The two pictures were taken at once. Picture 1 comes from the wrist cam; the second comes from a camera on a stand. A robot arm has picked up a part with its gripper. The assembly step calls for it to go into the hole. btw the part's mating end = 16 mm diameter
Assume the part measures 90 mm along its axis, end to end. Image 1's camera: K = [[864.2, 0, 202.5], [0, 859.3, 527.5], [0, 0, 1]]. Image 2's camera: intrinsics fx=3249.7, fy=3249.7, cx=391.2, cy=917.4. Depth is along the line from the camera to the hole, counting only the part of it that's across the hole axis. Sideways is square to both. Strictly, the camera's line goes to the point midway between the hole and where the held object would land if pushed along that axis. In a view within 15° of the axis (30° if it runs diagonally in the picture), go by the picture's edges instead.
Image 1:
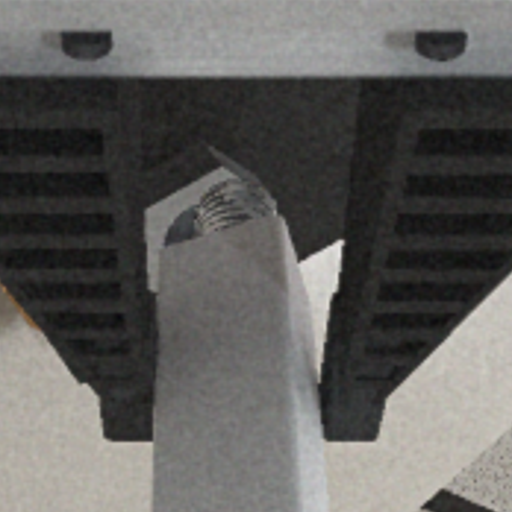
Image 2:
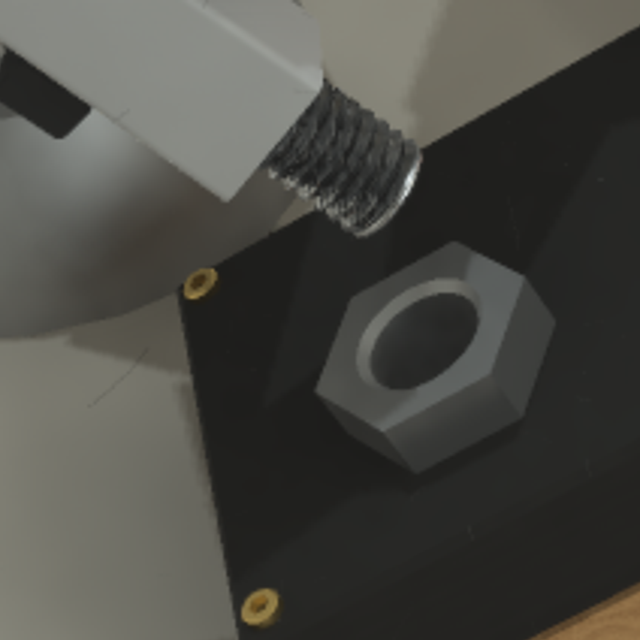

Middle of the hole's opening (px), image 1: x=204, y=242
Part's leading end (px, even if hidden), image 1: x=235, y=215
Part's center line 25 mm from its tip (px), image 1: x=237, y=298
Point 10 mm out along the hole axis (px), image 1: x=223, y=270
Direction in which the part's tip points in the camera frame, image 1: [0.01, -0.79, 0.61]
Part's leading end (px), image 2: x=389, y=192
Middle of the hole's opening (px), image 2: x=418, y=334
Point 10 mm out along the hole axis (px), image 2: x=384, y=289
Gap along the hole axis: 13.3 mm
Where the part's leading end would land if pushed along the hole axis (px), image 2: x=434, y=254
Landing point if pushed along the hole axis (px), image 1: x=207, y=177

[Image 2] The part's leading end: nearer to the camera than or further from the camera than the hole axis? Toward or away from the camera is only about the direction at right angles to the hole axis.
Further

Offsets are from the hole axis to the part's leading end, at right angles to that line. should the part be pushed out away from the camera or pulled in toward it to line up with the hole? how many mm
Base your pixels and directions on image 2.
pulled in toward the camera, 12.7 mm

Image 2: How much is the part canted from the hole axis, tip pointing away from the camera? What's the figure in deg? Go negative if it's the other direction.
-15.8

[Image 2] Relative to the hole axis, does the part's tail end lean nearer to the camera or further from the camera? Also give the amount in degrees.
Further, 15.8°

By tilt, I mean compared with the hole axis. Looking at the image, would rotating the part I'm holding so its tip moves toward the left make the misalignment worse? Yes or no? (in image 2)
No

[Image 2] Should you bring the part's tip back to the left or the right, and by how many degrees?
The left, 17.8°

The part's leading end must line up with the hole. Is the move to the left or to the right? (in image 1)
Left

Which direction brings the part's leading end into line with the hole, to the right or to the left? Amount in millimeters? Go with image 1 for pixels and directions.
Left, 7.9 mm
